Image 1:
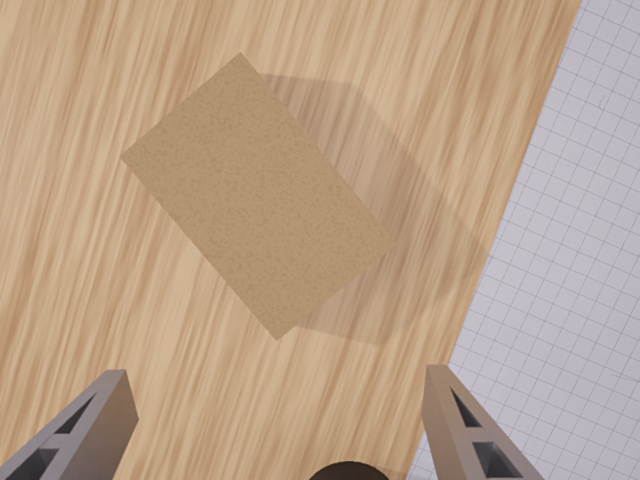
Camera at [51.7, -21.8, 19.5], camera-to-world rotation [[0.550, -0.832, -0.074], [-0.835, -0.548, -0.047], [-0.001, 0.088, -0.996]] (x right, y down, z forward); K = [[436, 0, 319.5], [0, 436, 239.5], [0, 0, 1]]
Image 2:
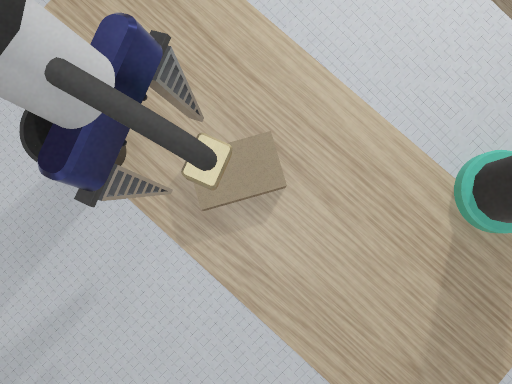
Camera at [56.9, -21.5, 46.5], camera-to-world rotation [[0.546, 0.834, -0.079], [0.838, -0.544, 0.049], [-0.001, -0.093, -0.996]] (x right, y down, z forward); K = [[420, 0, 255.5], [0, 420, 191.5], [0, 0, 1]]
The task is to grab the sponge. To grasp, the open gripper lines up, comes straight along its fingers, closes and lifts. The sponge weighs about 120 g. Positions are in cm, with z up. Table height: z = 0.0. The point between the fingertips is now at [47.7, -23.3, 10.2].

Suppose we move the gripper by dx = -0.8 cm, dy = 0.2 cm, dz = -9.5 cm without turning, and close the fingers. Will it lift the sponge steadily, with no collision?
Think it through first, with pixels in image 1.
Open fingertips: [213, 310] and [359, 308]
Their height above the table: 0.7 cm
Way in: clear.
The fingers overlap it by 2.1 cm from their tips.
They meet a corner or a slope.
That's too steep for friction to hold.
Answer: No

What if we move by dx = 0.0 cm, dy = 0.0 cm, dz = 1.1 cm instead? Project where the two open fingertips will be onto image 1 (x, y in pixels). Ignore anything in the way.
[109, 419] and [436, 414]

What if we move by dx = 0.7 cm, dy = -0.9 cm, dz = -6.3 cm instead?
[237, 316] and [412, 313]
